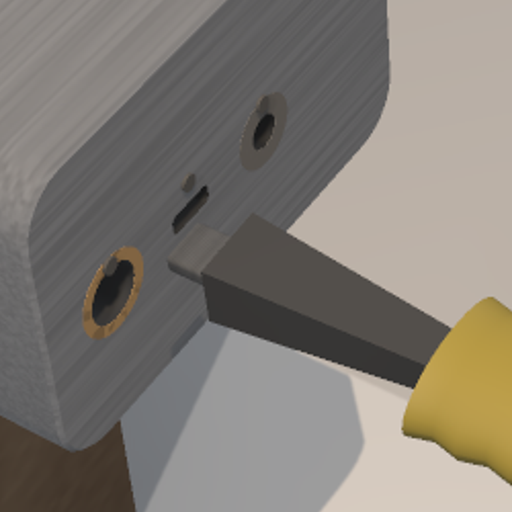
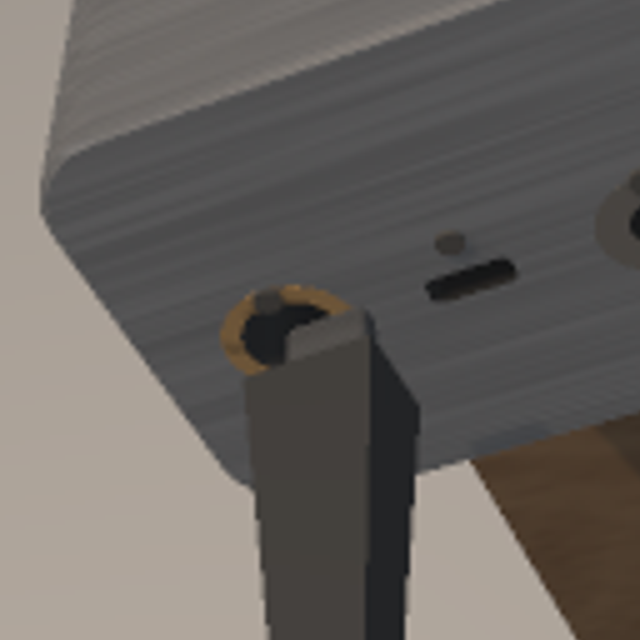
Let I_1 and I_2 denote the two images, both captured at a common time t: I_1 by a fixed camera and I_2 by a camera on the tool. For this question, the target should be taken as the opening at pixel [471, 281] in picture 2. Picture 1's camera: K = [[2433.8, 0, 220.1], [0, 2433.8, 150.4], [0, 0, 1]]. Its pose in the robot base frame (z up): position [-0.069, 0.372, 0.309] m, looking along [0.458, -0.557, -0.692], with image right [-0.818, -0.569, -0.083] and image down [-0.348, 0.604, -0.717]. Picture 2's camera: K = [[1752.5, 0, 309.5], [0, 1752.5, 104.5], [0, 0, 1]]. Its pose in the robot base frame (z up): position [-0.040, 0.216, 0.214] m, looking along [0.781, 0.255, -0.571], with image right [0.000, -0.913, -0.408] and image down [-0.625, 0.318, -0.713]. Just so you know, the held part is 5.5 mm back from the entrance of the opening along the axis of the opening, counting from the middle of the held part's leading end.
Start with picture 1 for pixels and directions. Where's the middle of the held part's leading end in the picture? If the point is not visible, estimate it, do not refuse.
(184, 245)
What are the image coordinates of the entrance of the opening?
(190, 209)
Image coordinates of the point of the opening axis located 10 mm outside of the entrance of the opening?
(272, 246)
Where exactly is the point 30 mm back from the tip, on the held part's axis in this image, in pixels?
(450, 366)
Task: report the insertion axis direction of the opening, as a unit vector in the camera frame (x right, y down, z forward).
[-0.82, -0.35, 0.46]
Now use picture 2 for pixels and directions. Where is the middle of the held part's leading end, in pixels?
(331, 327)
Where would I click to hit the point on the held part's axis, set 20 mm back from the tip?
(334, 590)
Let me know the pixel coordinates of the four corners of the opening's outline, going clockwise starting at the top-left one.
(421, 282), (508, 255), (521, 279), (435, 306)
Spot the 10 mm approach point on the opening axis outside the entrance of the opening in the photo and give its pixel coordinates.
(483, 393)
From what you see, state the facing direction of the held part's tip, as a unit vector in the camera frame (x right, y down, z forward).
[0.00, -0.62, 0.78]
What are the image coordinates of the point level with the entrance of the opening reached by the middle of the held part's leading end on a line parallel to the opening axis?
(330, 267)
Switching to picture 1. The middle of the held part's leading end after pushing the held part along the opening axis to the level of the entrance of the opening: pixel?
(138, 225)
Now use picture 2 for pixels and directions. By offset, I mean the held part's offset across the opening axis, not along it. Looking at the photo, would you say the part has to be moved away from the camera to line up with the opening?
Yes
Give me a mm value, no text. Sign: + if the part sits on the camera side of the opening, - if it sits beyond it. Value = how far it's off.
2.0
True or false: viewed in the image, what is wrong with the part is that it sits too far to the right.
False
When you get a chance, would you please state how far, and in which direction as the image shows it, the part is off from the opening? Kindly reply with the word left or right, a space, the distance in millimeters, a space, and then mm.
left 9.3 mm
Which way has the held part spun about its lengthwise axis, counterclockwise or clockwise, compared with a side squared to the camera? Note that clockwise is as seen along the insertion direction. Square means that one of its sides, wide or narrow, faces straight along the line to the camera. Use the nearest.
Counterclockwise
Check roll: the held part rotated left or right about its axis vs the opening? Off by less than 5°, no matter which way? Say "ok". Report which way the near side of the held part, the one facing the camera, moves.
ok
